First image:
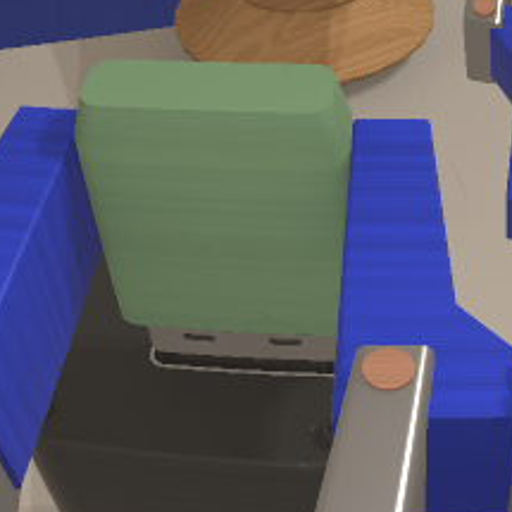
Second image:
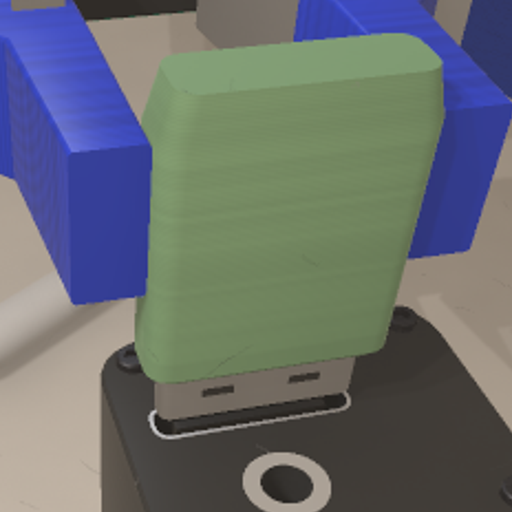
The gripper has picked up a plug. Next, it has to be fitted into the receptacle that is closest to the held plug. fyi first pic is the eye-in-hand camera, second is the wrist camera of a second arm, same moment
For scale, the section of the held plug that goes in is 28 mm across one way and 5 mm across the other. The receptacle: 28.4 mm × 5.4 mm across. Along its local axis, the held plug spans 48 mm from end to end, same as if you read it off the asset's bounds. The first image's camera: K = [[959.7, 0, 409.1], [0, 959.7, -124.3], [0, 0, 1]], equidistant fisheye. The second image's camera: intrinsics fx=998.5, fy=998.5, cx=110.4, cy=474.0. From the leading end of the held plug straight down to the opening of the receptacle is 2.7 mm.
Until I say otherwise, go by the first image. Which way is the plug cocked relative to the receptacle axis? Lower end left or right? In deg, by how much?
0 deg

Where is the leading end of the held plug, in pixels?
(247, 345)

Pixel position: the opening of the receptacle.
(248, 356)

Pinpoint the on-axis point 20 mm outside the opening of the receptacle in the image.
(233, 265)

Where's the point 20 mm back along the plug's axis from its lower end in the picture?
(231, 252)

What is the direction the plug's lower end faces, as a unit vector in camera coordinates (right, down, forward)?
[0.00, 0.92, 0.40]

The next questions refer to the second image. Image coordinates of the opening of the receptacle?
(250, 409)

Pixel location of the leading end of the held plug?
(251, 395)

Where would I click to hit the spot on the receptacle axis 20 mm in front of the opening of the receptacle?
(267, 295)

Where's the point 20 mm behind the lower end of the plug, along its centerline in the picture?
(269, 277)

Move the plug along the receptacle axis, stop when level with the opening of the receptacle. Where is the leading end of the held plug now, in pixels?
(249, 409)

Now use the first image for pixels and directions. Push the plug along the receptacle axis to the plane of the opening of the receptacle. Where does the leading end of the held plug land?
(249, 356)

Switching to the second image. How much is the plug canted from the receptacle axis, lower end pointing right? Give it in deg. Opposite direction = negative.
0
